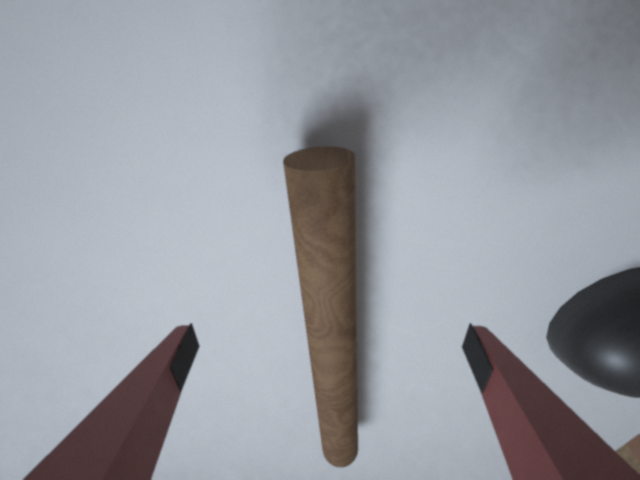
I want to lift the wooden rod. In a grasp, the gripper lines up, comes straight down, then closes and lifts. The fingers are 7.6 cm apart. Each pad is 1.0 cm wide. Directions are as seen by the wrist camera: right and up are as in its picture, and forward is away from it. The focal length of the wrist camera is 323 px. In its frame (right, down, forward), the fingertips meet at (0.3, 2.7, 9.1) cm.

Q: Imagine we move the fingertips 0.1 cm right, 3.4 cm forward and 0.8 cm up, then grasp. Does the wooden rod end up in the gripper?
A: No.
